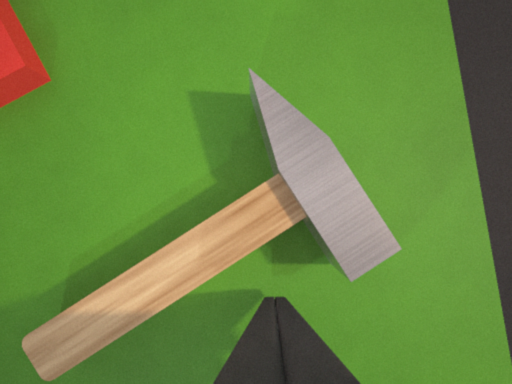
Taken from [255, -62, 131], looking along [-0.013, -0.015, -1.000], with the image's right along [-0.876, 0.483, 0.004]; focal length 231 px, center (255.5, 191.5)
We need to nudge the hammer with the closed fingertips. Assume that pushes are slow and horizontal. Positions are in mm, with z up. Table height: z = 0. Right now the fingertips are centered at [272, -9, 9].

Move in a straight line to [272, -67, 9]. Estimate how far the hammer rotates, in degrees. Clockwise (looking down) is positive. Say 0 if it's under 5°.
30
